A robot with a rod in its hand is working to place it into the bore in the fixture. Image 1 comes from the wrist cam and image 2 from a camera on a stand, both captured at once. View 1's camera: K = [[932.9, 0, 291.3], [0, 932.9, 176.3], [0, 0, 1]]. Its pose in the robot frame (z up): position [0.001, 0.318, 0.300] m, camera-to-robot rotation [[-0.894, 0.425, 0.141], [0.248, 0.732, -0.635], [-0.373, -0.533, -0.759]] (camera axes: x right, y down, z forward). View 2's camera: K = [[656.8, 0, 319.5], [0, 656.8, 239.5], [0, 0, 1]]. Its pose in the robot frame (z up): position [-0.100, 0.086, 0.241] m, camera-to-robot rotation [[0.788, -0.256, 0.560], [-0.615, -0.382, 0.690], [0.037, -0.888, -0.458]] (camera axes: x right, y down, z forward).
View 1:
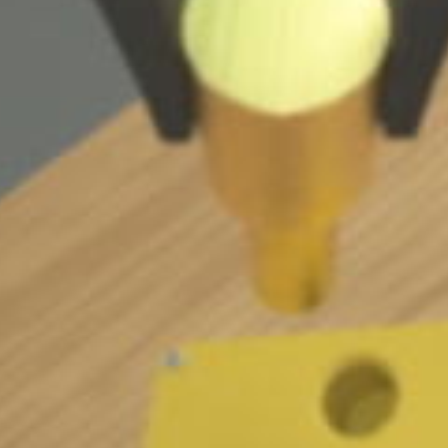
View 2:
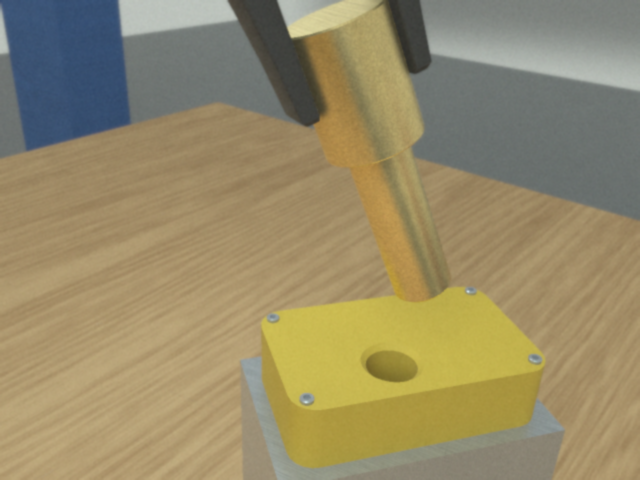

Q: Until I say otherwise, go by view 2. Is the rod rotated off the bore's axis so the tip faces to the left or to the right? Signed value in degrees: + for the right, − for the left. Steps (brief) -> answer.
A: Tip at [423, 286]
50 mm back along its center line: [376, 147]
If it were straight, that would be at [442, 135]
The difference has a component of 63.7 px to the left
At about 3.55 px/mm, that's 63.7 / 3.55 = 17.9 mm
Its back end leans asin(17.9 / 50) = 21° that way, so its tip points to the right
So: +21
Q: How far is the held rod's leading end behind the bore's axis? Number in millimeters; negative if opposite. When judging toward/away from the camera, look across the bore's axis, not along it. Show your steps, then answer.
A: View 2: tip at [423, 286], bore at [392, 361]
View 1: tip at [293, 276], bore at [355, 396]
Let g be the gap along the axis, d the offset away from view 2's camera, and s the offset to the right in view 2
s ≈ 7.5 mm
In view 2 it looks 24.8 mm out along the axis: 0.8 g + 0.6 d - 0.01 s = 24.8
In view 1 it looks 7.6 mm across the axis (right is positive): -0.94 d - 0.33 s = 7.6
Solving: g = 39.1 mm, d = -10.7 mm
So: -10.7
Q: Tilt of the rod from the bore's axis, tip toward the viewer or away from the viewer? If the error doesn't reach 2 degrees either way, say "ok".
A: Away
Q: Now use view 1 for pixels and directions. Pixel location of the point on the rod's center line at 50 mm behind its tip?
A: [289, 162]
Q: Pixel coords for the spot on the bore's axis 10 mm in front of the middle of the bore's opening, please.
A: [341, 381]
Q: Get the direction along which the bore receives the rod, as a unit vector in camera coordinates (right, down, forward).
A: [0.37, 0.53, 0.76]
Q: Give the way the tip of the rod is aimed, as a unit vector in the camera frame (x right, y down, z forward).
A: [0.01, 0.49, 0.87]
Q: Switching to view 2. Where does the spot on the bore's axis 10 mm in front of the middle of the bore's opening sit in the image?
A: [394, 339]
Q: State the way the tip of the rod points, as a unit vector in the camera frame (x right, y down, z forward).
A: [0.34, 0.82, 0.47]
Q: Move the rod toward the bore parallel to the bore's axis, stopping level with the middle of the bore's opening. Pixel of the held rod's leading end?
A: [411, 383]
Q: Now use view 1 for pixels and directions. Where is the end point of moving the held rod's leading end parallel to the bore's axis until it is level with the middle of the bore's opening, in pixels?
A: [351, 347]
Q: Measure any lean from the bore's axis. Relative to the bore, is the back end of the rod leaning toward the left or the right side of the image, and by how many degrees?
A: Toward the right side, 21 degrees
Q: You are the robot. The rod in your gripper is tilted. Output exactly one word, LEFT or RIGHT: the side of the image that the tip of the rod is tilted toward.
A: LEFT
